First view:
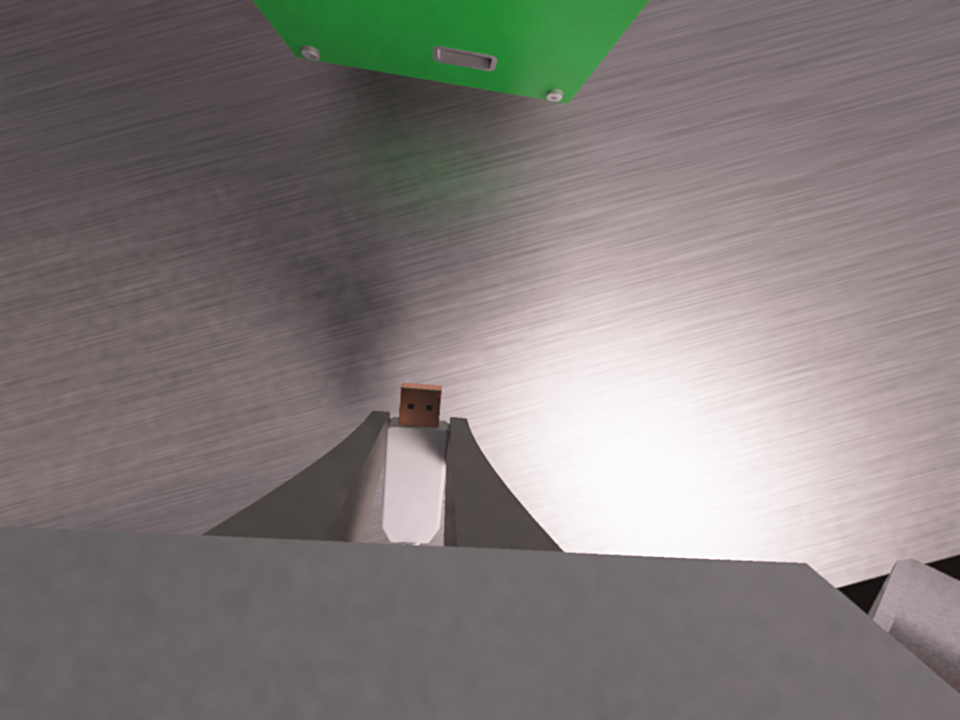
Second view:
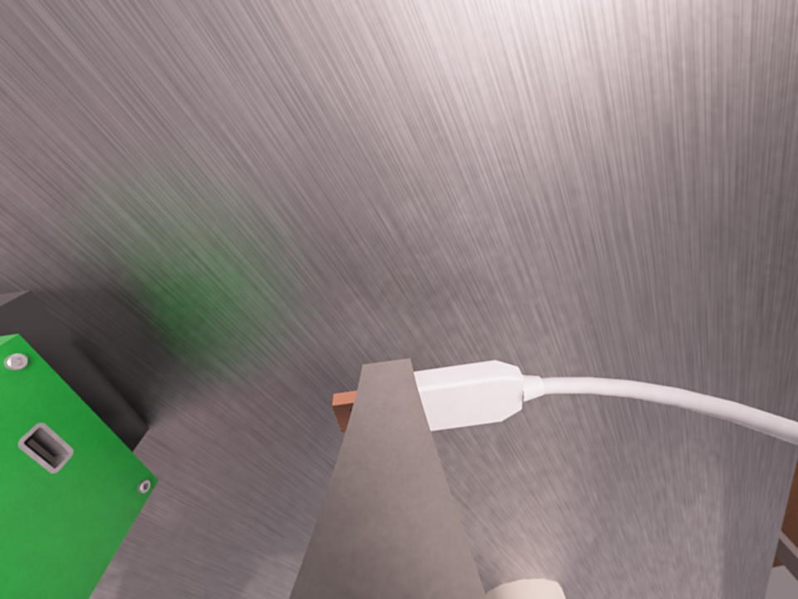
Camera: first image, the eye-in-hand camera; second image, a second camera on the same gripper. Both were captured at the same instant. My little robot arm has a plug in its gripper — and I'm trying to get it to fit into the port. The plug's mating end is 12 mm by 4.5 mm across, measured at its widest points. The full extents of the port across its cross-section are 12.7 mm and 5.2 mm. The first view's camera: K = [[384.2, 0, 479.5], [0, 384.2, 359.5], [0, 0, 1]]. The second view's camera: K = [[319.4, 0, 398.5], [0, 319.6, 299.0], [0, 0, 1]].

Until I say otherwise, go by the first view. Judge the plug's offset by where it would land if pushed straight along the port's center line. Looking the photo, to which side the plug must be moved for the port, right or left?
Right

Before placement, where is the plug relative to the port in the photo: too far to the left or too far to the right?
It's too far to the left.

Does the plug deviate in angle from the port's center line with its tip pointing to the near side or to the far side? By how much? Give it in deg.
0 degrees

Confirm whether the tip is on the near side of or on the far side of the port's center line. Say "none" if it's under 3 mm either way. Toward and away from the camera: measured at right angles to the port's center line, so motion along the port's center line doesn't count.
none

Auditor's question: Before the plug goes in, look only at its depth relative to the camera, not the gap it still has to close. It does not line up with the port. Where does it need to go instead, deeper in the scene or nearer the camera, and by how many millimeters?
Nearer the camera, 2 mm
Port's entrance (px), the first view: (464, 58)
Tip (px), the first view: (421, 386)
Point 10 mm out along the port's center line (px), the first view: (460, 106)
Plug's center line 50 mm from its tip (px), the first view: (410, 529)
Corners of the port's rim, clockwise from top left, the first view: (437, 48), (492, 58), (490, 68), (438, 59)
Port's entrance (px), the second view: (47, 448)
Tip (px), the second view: (337, 413)
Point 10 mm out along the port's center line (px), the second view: (80, 443)
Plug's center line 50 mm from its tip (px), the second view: (509, 389)
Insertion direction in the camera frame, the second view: [-0.99, 0.14, 0.03]
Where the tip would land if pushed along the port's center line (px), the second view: (61, 449)
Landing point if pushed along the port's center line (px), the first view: (449, 60)

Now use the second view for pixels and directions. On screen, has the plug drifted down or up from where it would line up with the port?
Down

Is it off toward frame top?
No
